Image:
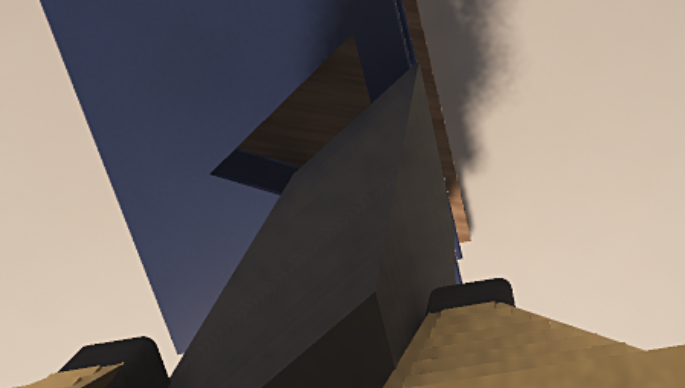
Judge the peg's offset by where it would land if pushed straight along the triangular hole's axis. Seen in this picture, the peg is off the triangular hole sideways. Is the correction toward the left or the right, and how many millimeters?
Toward the left, 13.4 mm
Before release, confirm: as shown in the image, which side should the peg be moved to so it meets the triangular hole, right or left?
Left
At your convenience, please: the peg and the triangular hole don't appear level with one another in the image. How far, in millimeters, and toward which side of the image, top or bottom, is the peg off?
Toward the bottom, 1.1 mm
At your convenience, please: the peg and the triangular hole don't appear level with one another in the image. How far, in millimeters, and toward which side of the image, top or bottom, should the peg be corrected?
Toward the top, 1.1 mm
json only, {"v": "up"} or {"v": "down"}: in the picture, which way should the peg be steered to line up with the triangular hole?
{"v": "up"}
